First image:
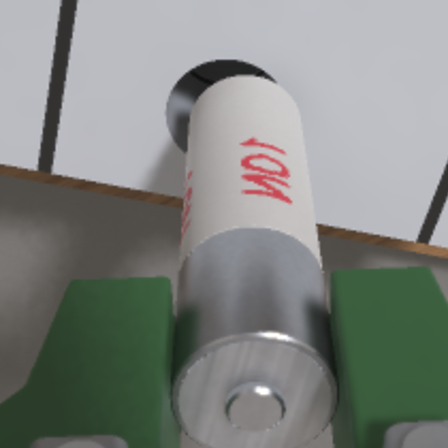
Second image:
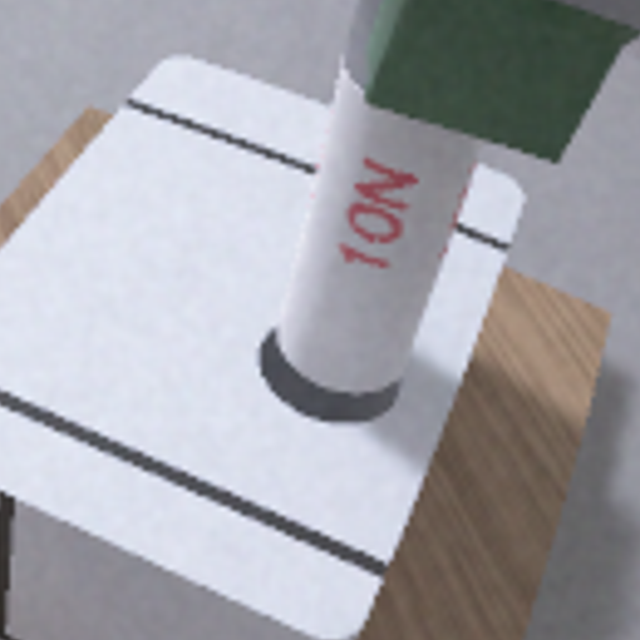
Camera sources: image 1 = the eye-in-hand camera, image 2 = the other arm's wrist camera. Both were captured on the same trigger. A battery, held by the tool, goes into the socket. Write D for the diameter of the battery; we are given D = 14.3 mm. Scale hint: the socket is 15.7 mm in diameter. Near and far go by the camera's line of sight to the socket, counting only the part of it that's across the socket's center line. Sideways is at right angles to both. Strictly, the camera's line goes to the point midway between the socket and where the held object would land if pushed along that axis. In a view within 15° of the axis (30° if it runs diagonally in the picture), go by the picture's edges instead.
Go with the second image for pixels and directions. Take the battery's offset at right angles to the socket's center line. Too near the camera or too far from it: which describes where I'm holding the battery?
Too far from it.
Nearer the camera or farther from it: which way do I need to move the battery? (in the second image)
Nearer the camera.
